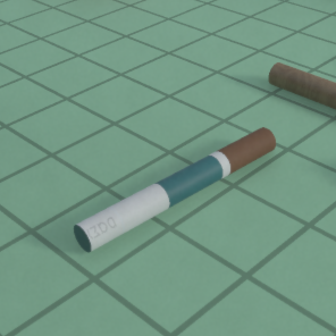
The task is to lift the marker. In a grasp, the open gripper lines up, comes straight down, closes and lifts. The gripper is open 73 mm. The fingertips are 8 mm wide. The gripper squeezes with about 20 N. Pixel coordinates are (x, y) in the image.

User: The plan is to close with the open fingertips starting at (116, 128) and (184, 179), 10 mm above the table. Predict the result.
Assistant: A finger hits the marker on the way in.
